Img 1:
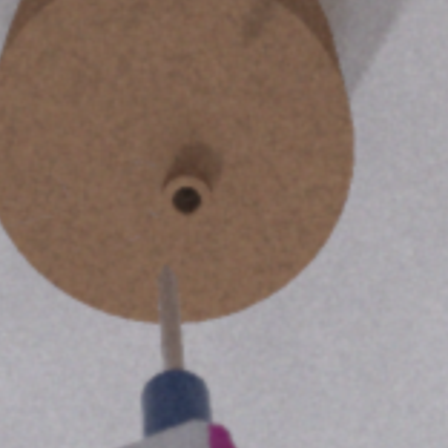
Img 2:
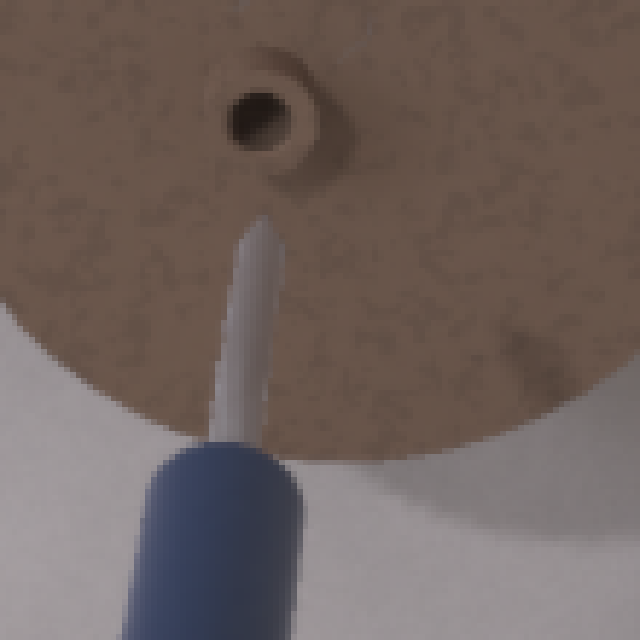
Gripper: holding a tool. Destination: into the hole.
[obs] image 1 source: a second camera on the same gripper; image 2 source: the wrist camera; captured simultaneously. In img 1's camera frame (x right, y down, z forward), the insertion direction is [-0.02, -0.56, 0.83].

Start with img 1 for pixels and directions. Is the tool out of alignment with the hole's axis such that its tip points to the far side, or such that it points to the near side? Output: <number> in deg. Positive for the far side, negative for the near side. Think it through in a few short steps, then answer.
If it were straight, the tool would be seen about 25° from end-on
It's seen about 29° from end-on
Its back end leans 29 - 25 = 4° to the far side, so its tip points to the near side
So: -4

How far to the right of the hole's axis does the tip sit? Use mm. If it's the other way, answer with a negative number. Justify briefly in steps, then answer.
Tip at (166, 265), hole at (186, 200)
Gap along the axis ≈ 20.9 mm
Pushed straight in, it lands at (168, 207)
Its miss has a component of 18.4 px left
Scale that way ≈ 6.42 px/mm
Offset = 18.4 / 6.42 = 2.9 mm
So: -2.9

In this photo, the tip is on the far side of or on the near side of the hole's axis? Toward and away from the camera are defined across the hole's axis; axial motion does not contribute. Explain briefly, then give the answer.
Img 1: tip at (166, 265), hole at (186, 200)
Img 2: tip at (265, 218), hole at (260, 123)
Let g be the gap along the axis, d the offset away from img 1's camera, and s the offset to the right in img 1
s ≈ -2.9 mm
In img 1 it looks 9.3 mm out along the axis: 0.39 g + 0.92 d + 0.01 s = 9.3
In img 2 it looks 5.8 mm out along the axis: 0.42 g - 0.42 d + 0.81 s = 5.8
Solving: g = 20.7 mm, d = 1.3 mm
So: far side
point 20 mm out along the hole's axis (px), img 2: (263, 257)
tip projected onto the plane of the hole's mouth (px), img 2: (262, 80)

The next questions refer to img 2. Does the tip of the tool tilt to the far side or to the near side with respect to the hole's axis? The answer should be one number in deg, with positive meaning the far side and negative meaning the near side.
-1

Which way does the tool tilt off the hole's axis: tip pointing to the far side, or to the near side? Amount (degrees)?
1° to the near side
